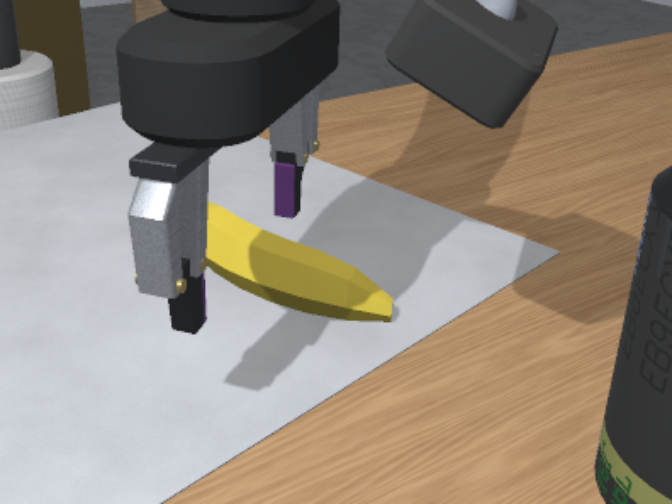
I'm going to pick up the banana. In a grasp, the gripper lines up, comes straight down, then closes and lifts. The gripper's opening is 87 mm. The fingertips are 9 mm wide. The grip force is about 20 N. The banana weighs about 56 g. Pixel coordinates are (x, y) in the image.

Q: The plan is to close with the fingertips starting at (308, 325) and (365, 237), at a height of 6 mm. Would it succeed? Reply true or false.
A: true
